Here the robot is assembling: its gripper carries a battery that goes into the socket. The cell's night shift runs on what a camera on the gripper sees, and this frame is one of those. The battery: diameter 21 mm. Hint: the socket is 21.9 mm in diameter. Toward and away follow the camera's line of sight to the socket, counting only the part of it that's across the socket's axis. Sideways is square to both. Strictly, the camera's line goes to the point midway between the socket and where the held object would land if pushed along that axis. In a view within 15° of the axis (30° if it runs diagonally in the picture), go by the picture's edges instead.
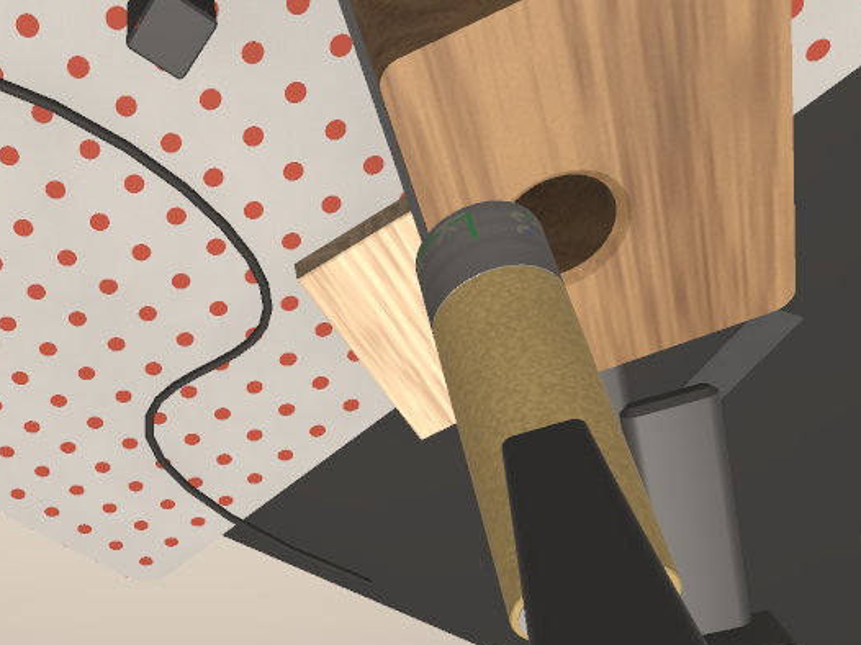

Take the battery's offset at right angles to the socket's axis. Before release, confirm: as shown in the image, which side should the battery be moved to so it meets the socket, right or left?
Right

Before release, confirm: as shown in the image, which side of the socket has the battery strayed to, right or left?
Left

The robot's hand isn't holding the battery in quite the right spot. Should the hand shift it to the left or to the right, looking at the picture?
It should shift it to the right.

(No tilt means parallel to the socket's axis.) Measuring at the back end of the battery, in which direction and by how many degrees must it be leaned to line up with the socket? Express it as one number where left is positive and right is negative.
-2°

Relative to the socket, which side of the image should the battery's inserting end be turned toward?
Left

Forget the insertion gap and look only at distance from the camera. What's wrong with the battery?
Too close to the camera.

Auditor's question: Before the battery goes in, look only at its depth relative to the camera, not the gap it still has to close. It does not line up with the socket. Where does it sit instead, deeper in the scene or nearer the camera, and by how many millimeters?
Nearer the camera, 19.3 mm

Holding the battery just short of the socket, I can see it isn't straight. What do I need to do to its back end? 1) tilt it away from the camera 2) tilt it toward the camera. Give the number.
2

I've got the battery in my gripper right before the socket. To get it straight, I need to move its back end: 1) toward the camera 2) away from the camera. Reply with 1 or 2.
1

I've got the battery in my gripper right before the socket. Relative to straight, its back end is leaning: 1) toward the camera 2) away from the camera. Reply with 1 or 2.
2
